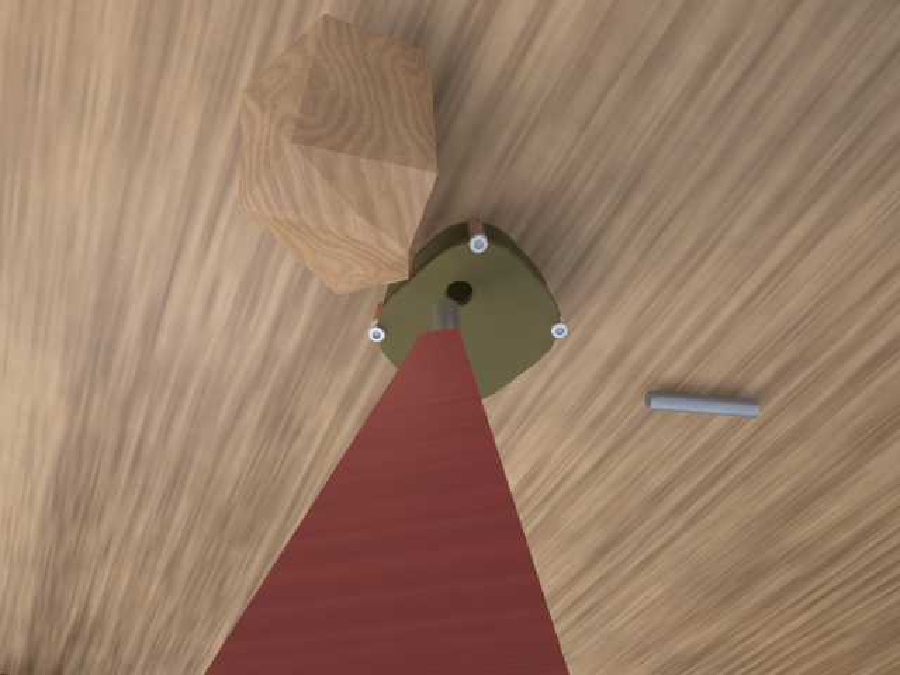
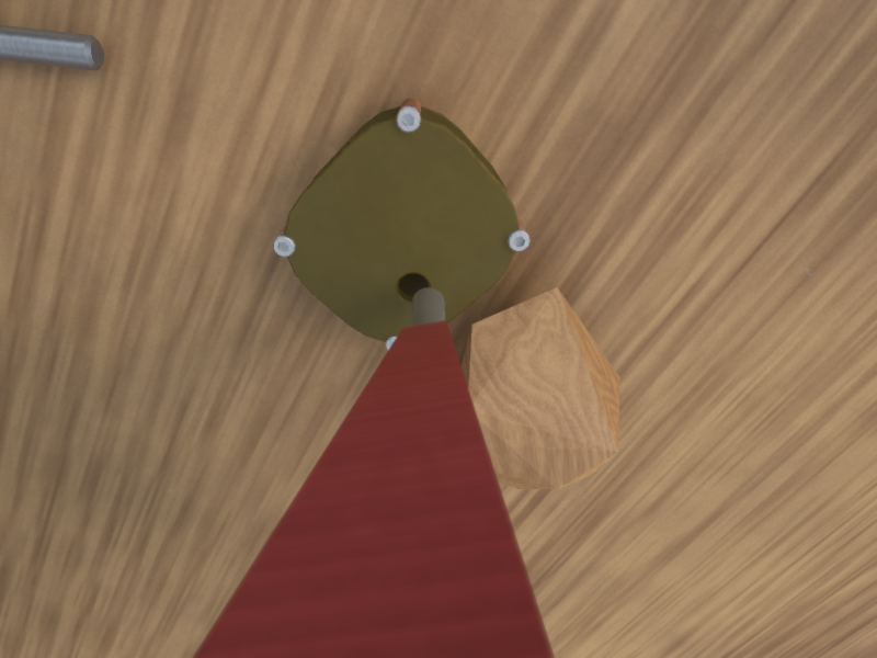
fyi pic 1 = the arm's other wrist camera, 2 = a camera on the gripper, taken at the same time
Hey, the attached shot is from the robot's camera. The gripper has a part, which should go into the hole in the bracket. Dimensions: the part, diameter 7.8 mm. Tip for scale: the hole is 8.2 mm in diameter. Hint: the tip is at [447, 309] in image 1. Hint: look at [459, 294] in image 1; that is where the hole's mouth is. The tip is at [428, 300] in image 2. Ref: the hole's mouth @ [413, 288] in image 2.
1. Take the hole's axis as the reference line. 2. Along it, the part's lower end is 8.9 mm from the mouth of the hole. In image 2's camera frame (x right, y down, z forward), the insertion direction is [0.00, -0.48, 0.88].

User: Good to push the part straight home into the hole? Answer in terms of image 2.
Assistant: Not yet. Shift the part 3.9 mm to the left and 1.1 mm further from the camera. Then push it straight in.
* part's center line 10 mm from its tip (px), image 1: [447, 325]
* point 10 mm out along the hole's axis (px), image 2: [412, 306]
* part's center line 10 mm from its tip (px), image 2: [428, 319]
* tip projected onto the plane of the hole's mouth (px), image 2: [428, 285]
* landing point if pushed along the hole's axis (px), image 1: [447, 296]
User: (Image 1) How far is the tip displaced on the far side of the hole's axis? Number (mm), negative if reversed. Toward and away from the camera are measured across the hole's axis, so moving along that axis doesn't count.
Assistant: +0.8
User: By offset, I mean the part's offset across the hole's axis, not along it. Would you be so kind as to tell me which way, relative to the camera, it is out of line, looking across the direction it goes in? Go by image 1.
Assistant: Away from the camera
